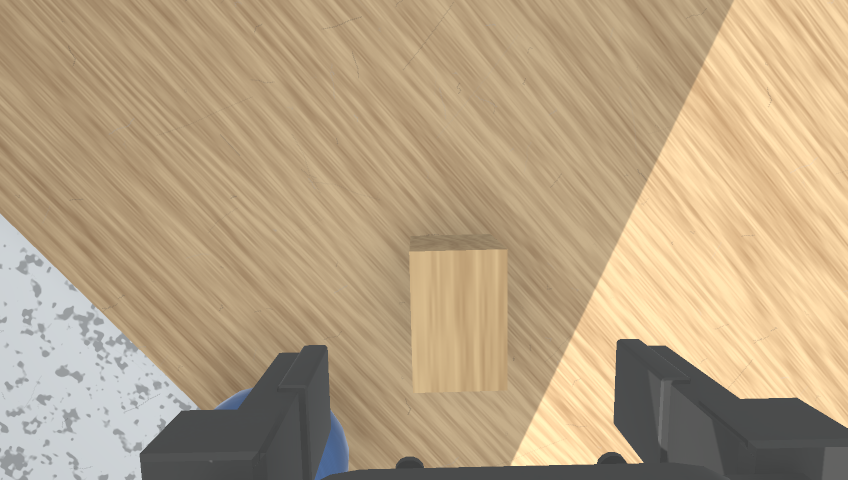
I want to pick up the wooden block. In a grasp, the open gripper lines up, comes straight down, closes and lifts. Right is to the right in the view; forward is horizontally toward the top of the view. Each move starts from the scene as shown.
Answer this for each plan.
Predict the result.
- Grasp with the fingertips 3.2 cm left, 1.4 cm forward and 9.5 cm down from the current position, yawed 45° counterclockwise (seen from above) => A finger catches its edge, and pushes it aside.
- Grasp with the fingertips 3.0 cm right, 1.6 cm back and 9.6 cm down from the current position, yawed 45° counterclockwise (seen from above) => It slips out as the fingers close.
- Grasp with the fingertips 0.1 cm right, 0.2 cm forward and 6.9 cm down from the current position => It's held firmly, and lifts cleanly.
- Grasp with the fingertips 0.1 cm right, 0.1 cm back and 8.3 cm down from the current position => It's held firmly, and lifts cleanly.
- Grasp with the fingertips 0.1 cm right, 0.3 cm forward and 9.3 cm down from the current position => It's held firmly, and lifts cleanly.
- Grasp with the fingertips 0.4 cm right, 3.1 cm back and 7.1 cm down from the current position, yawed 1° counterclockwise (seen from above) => It's held firmly, and lifts cleanly.
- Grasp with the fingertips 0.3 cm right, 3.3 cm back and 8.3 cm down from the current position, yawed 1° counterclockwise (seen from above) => It's held firmly, and lifts cleanly.
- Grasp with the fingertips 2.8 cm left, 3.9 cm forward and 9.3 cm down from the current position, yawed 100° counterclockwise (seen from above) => A finger hits the wooden block on the way in.
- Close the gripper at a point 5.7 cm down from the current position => The fingers miss it, and close on air.
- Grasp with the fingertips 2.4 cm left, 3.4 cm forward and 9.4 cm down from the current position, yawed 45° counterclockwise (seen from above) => It slips out as the fingers close.
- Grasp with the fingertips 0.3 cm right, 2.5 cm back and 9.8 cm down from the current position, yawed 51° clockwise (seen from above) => A finger hits the wooden block on the way in.
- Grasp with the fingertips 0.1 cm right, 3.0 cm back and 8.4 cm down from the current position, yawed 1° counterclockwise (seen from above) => It's held firmly, and lifts cleanly.
